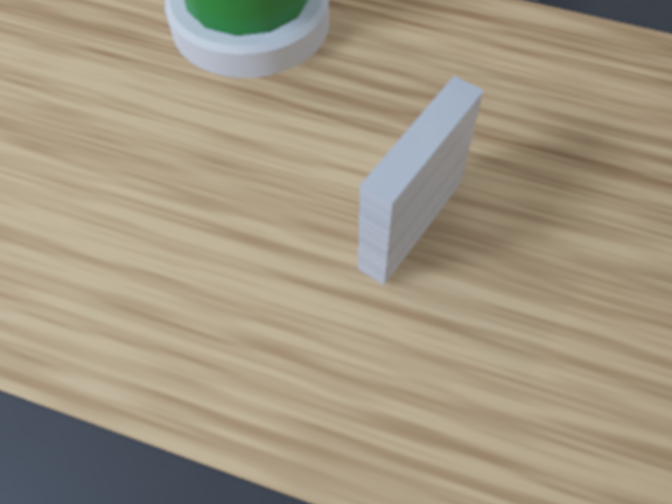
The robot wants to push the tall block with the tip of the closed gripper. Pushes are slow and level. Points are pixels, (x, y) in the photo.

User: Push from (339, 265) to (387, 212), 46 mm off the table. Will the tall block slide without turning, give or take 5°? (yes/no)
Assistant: yes
